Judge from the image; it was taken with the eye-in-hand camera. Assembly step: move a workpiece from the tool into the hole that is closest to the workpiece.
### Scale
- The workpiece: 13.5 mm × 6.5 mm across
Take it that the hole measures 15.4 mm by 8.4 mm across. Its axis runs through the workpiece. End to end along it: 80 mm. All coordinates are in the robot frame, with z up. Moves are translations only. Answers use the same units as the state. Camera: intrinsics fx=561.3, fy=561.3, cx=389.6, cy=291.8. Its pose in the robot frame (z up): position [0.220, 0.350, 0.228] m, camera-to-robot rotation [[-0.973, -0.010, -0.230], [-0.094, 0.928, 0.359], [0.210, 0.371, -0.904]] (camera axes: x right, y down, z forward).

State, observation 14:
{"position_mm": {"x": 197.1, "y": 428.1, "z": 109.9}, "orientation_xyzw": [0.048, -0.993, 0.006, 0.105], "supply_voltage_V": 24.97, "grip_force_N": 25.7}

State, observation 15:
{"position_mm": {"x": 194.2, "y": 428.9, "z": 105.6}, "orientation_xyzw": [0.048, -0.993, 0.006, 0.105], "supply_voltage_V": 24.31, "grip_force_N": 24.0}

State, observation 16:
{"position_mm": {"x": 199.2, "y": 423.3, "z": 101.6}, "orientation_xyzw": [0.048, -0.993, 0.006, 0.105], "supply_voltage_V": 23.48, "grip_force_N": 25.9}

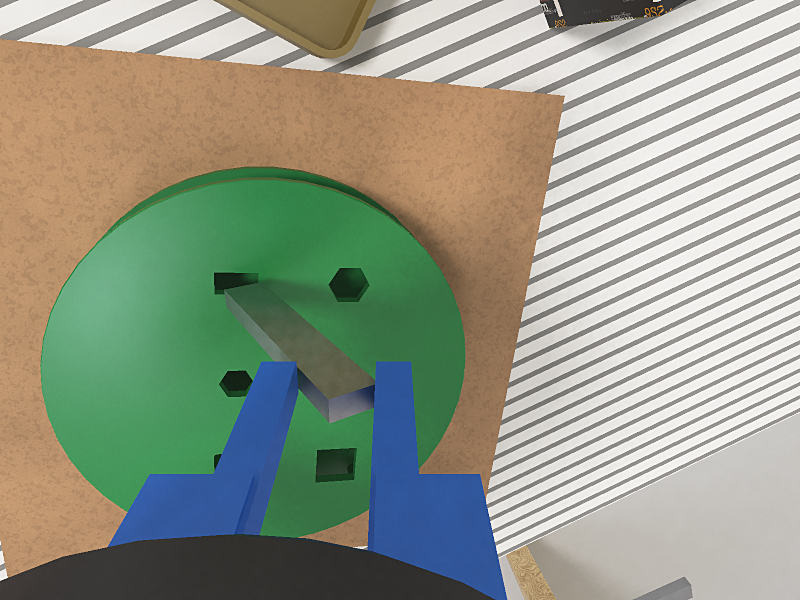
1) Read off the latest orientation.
[0.048, -0.993, 0.006, 0.105]
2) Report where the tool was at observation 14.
{"x": 197.1, "y": 428.1, "z": 109.9}
